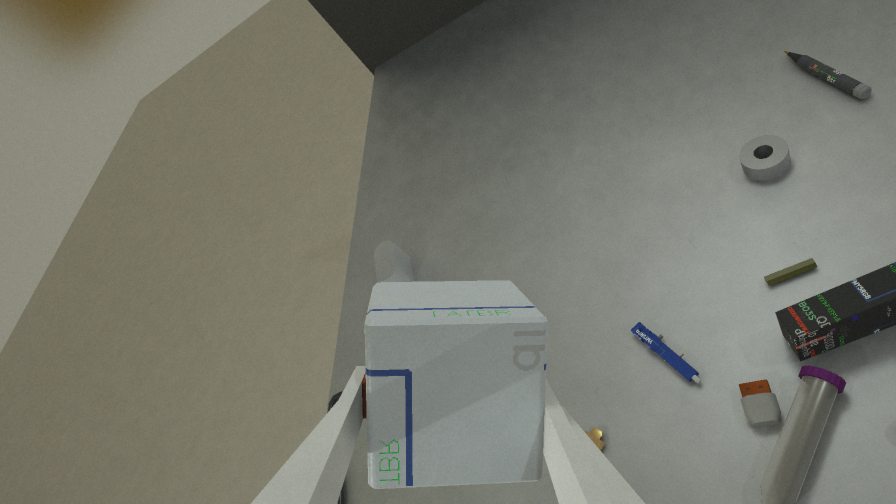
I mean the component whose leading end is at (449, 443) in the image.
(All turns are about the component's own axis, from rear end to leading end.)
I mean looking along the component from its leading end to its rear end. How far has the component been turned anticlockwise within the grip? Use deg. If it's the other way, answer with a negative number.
-4.9
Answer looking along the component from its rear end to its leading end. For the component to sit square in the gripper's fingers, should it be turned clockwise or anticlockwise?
Clockwise
